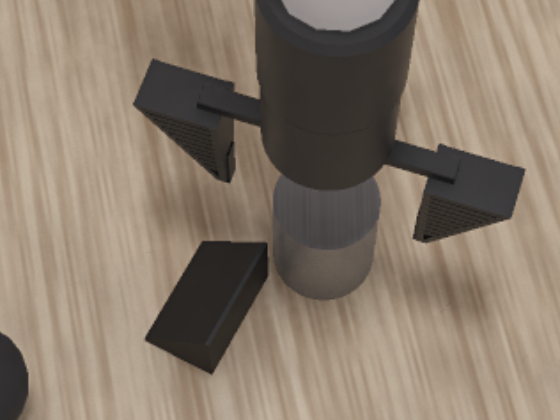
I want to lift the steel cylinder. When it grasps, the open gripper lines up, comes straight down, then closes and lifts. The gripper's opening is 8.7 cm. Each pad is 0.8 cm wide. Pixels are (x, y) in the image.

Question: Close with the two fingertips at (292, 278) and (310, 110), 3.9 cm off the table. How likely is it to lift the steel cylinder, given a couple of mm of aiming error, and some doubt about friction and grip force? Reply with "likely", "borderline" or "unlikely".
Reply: borderline
